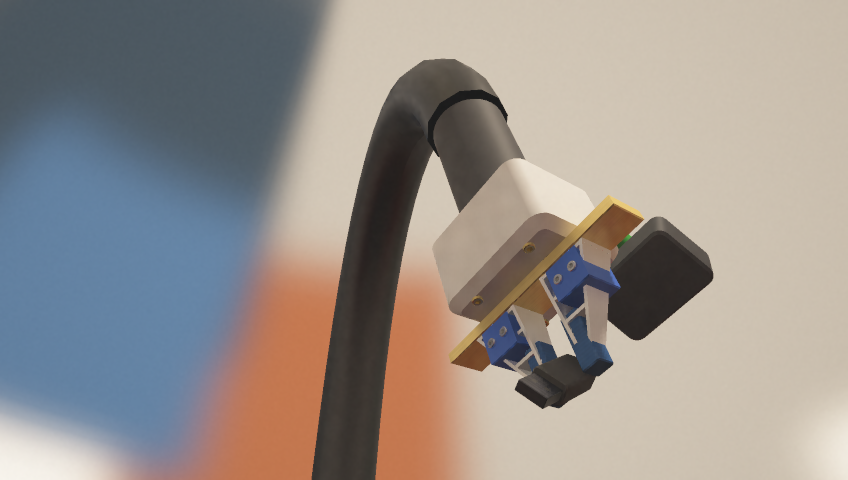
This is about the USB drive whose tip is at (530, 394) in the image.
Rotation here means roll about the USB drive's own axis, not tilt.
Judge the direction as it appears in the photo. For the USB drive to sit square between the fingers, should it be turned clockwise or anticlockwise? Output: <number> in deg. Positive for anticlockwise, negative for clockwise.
-23
